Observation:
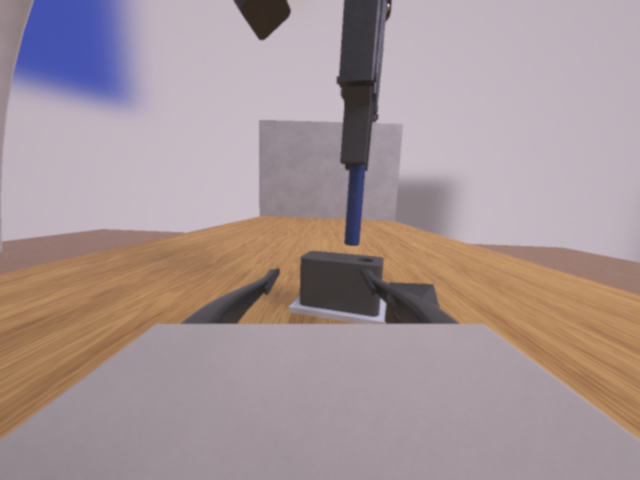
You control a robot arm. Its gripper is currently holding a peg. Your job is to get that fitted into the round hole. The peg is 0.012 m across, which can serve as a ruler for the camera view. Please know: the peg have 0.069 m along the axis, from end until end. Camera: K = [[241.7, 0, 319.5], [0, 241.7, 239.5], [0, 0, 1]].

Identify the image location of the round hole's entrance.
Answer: x=365, y=259
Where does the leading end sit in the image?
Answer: x=351, y=245
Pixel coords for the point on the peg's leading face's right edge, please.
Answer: x=358, y=245
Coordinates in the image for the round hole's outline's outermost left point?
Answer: x=356, y=259
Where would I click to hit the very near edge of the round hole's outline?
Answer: x=365, y=261
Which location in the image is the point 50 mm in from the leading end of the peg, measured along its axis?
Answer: x=356, y=178
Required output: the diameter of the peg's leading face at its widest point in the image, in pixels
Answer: 13 px
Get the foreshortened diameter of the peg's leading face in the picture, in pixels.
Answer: 2 px
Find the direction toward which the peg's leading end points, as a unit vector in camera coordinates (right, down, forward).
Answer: [-0.06, 0.99, 0.13]
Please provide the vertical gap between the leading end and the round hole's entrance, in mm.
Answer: 9.6 mm
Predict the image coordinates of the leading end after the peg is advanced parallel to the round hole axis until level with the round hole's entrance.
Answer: x=350, y=257
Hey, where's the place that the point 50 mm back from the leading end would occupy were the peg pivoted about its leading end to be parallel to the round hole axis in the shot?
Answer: x=355, y=178
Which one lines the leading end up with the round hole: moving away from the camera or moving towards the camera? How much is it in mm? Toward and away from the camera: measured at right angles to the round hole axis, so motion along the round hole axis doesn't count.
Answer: Hard to tell from this view: probably between 15.0 mm towards and 1.0 mm towards. A closer look or another angle would help.
